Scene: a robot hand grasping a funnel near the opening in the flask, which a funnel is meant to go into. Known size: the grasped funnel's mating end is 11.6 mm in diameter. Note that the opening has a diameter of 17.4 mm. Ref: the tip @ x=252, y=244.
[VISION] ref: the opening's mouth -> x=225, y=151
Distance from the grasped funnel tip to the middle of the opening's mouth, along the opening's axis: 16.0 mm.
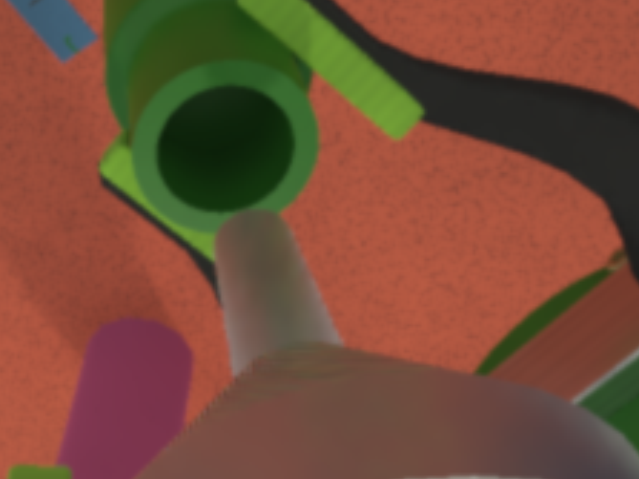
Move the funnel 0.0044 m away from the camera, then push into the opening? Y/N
No. That move goes the wrong way. Tilt the funnel's back end 2° left, pivoting on its tip. Shift the funnel 0.0044 m toward the camera. Then guide it straight in.
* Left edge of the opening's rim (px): x=157, y=168
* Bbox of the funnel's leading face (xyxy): [213, 208, 292, 277]
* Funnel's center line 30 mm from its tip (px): x=301, y=406
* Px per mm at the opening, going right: 8.1
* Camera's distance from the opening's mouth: 14.3 cm
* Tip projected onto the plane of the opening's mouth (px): x=238, y=180
